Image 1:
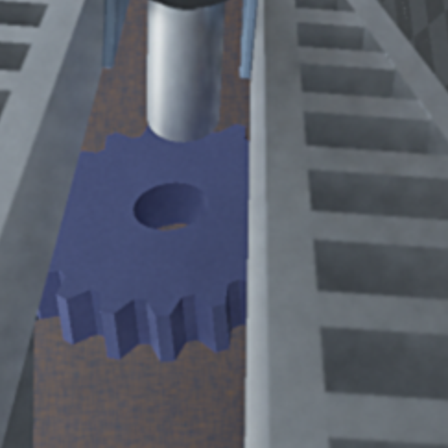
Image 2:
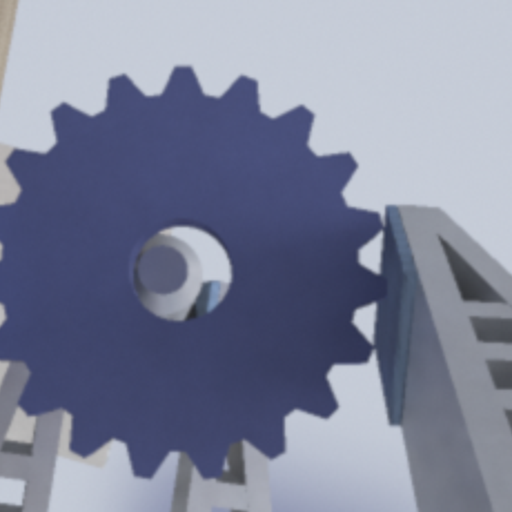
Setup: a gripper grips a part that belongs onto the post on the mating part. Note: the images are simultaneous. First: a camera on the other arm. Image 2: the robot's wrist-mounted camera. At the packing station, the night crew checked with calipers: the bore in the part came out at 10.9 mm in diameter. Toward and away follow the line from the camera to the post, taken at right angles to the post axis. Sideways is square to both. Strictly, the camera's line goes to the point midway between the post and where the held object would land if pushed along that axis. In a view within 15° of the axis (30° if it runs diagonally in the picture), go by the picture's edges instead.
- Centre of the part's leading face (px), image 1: (170, 205)
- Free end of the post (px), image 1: (183, 126)
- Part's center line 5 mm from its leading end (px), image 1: (173, 233)
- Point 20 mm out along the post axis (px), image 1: (180, 223)
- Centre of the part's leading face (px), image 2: (182, 275)
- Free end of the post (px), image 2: (163, 269)
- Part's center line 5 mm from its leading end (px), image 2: (181, 271)
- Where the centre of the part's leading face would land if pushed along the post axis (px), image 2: (170, 300)
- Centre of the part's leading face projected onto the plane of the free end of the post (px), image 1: (171, 144)
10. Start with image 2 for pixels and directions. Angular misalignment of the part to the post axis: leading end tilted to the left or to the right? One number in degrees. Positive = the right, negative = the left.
4
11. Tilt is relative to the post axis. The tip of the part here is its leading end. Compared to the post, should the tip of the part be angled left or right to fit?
Left.
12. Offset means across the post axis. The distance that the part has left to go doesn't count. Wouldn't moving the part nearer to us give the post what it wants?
No
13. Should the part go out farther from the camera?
Yes
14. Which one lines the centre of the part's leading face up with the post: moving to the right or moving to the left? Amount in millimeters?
Left, 2.3 mm
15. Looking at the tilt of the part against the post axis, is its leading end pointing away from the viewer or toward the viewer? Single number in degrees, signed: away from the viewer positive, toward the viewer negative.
12
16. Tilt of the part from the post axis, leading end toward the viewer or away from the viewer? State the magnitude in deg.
Away, 12°
